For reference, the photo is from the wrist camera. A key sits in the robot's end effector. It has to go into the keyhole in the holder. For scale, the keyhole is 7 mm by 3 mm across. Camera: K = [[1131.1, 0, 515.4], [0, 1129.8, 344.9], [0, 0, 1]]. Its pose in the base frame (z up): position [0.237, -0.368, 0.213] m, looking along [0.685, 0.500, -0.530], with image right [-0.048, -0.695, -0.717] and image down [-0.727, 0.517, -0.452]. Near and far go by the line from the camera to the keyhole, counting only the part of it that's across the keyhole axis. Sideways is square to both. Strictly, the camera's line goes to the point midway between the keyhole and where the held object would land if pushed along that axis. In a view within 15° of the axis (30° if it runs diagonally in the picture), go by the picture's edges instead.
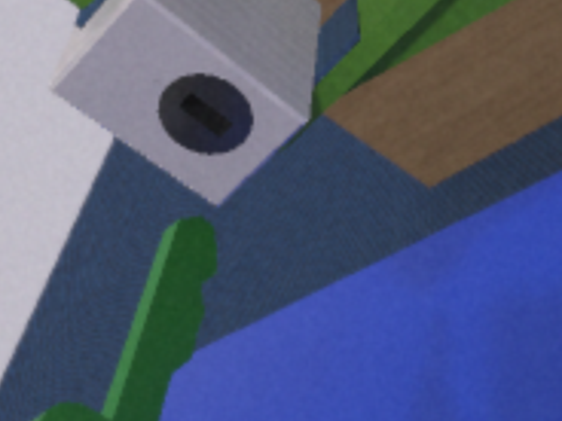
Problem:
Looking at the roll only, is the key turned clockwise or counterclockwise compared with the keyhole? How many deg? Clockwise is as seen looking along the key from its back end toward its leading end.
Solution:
3° clockwise
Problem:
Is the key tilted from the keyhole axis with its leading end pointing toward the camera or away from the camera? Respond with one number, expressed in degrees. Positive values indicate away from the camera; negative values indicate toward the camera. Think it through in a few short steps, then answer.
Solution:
If it were straight, the key would be seen about 37° from end-on
It's seen about 39° from end-on
Its back end leans 39 - 37 = 2° away from the camera, so its leading end points toward the camera
So: -2
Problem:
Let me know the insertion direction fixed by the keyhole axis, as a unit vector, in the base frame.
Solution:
[1.00, 0.08, -0.03]
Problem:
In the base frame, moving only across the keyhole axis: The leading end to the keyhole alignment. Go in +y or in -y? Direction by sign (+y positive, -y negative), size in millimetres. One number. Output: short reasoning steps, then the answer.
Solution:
Move right ≈ -2.2 mm, along [0.00, -0.39, -0.92]
Move away from the camera ≈ 4.0 mm, along [-0.08, 0.92, -0.39]
y: -2.2 × -0.39 + 4.0 × 0.92 = 4.5 mm
So: 4.5
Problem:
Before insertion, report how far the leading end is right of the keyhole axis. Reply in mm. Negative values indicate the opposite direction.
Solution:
2.2
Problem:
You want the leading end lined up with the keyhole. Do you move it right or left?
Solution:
left
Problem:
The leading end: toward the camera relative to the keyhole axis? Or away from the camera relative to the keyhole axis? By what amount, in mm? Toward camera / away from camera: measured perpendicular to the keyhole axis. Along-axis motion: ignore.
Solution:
4.0 mm toward
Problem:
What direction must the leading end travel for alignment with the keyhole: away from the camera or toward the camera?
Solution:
away
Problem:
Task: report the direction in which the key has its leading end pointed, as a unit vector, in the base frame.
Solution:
[1.00, 0.03, -0.07]
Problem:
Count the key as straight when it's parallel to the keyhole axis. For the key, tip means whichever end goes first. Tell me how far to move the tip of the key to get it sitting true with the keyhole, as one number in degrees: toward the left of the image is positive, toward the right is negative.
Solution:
3°
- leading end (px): (199, 226)
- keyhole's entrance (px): (205, 115)
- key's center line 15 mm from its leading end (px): (173, 313)
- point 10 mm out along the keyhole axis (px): (196, 155)
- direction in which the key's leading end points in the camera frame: [-0.02, -0.68, 0.73]
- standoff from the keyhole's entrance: 29.7 mm
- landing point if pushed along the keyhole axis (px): (228, 94)
